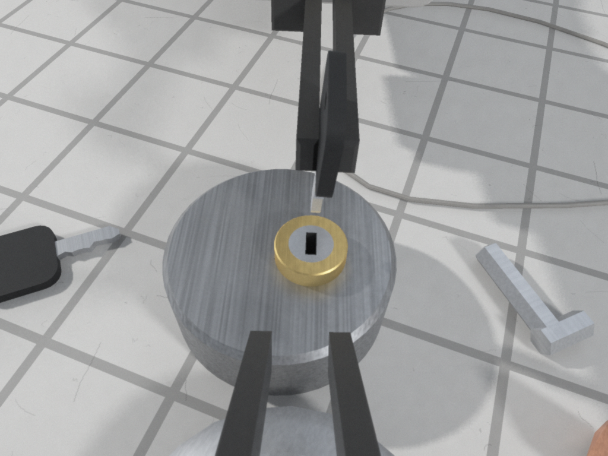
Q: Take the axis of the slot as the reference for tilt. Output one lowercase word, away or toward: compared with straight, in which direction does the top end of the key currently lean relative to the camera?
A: toward

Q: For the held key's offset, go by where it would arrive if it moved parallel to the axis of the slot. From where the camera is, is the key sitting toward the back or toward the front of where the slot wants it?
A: back

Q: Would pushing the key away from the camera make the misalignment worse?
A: Yes

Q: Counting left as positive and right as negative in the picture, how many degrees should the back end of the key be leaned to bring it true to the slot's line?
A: 3°

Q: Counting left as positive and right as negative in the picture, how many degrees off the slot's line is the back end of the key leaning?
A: -3°
